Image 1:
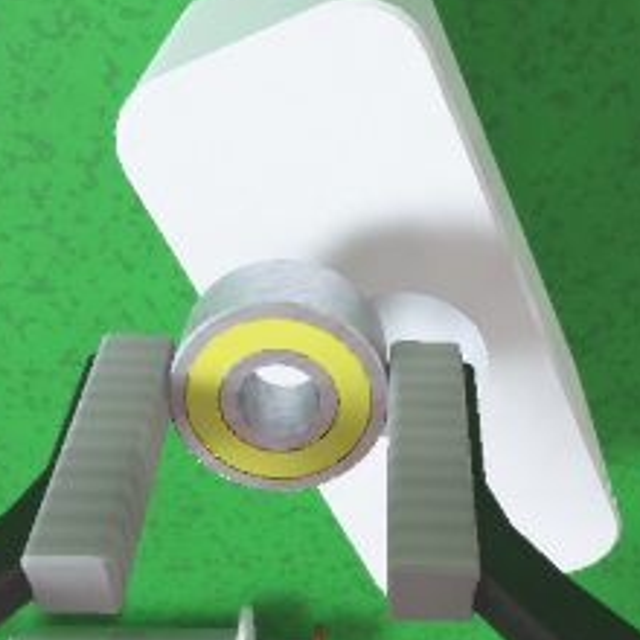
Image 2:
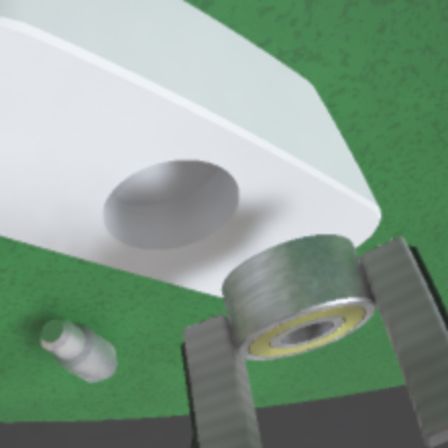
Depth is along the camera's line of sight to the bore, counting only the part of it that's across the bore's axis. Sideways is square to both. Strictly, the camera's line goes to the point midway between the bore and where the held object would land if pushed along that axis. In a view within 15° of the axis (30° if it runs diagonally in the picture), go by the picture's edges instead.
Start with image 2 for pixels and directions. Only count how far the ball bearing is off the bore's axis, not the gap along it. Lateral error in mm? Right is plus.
15 mm
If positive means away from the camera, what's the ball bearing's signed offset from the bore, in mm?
+8 mm
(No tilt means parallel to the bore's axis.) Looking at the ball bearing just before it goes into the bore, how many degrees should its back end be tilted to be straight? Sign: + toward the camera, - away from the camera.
+6°
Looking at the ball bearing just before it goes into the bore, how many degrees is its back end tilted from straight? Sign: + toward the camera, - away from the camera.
-6°
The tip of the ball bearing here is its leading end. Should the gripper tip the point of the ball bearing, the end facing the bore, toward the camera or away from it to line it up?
Away from it
